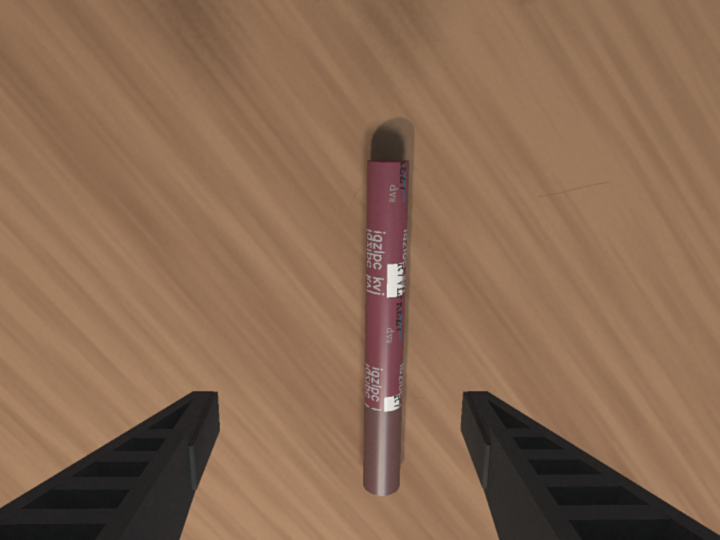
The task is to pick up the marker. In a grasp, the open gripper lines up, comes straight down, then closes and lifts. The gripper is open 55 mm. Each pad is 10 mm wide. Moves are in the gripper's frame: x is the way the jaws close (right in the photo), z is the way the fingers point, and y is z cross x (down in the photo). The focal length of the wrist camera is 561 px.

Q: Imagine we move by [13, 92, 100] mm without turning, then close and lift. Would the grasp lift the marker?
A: Yes

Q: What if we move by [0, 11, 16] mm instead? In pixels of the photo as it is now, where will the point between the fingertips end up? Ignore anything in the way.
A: [341, 416]

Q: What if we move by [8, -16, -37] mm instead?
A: [390, 436]

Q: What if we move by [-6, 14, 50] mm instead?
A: [323, 372]

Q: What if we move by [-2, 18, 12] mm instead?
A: [331, 450]

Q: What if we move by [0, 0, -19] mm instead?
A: [340, 458]

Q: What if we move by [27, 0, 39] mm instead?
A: [433, 344]
